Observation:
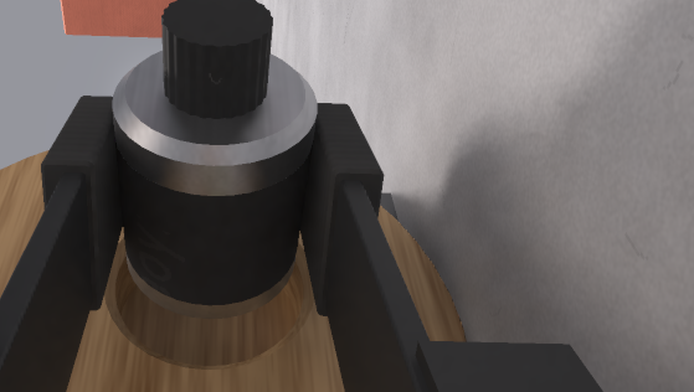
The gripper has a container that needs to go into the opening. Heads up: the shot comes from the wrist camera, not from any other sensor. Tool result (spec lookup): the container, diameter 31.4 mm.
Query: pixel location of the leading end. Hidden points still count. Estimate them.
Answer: (211, 256)
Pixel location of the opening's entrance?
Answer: (210, 276)
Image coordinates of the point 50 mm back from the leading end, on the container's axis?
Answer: (217, 19)
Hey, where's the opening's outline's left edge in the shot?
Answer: (115, 274)
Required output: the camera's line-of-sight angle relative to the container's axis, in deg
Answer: 41°
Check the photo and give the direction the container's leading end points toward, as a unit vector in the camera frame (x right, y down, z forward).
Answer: [-0.04, 0.76, 0.64]
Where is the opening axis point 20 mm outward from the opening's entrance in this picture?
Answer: (212, 200)
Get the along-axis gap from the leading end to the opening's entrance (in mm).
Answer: 4 mm
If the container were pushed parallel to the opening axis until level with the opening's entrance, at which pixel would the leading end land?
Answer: (210, 269)
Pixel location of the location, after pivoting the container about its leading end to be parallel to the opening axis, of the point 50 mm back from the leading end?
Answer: (218, 19)
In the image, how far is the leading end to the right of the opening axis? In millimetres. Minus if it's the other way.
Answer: 0
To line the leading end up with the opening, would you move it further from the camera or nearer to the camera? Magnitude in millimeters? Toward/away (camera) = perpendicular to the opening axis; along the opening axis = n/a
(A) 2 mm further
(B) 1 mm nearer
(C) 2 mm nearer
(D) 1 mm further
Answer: C
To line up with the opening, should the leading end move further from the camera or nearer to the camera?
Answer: Nearer
